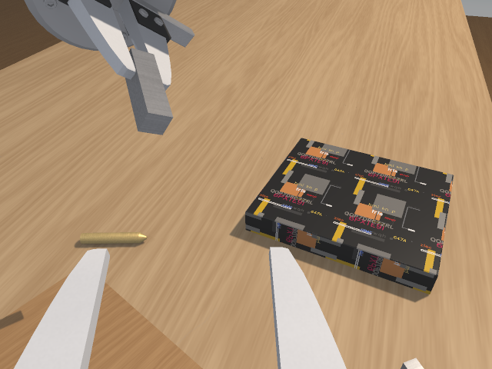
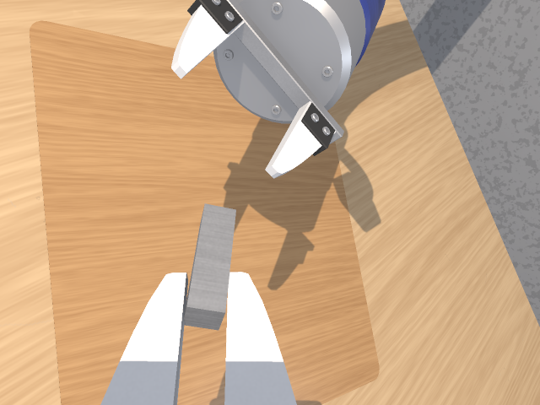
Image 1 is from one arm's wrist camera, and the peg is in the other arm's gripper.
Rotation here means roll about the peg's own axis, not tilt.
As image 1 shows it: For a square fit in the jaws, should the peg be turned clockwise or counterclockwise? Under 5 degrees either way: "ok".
clockwise
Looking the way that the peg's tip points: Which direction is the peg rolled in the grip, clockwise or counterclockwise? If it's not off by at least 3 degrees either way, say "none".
clockwise
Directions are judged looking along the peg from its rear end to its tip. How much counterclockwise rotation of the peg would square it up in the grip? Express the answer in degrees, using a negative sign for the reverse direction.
13
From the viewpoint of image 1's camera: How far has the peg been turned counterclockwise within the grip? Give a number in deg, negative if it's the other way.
13
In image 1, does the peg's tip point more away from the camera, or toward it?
toward
